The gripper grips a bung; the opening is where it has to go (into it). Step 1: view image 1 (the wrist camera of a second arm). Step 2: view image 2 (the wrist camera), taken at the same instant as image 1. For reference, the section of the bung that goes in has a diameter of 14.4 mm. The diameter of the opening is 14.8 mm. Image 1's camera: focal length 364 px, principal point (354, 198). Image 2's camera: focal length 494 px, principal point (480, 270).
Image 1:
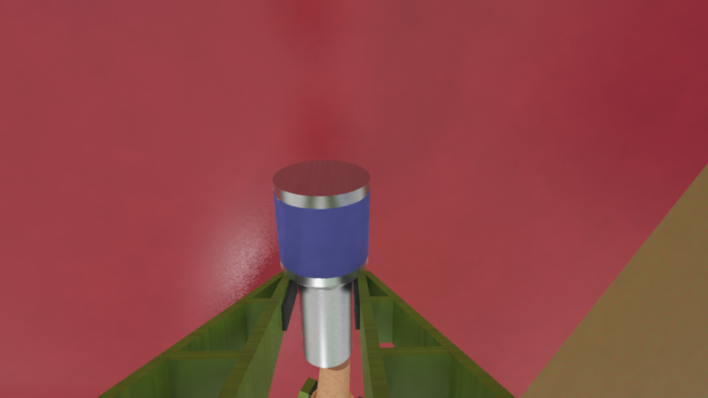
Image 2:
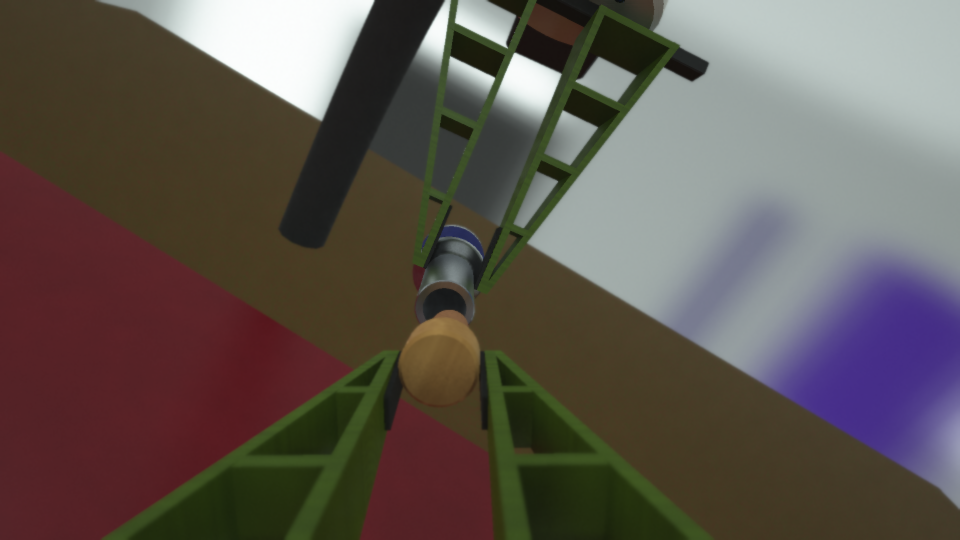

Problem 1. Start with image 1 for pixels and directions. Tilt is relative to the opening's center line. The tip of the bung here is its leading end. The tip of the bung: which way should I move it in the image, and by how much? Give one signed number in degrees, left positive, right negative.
4°

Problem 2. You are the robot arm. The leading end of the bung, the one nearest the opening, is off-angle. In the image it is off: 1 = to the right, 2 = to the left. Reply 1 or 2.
1

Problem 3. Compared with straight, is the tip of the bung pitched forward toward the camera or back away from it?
The tip is pitched back away from the camera.

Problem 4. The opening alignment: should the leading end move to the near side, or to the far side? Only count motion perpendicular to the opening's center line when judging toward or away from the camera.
near side

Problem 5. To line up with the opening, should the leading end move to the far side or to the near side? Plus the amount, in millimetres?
near side, 2.1 mm
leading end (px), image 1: (335, 359)
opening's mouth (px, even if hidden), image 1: (327, 347)
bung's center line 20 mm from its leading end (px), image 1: (332, 394)
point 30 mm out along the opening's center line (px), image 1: (329, 396)
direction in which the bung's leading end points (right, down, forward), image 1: [0.08, -0.93, -0.35]
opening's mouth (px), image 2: (444, 309)
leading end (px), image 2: (449, 328)
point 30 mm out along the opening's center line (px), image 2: (439, 345)
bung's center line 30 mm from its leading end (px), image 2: (441, 359)
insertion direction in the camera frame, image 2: [-0.02, -0.26, 0.97]
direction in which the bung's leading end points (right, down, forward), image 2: [0.01, -0.16, 0.99]
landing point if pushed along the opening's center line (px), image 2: (450, 318)
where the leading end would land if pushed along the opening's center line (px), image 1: (335, 343)
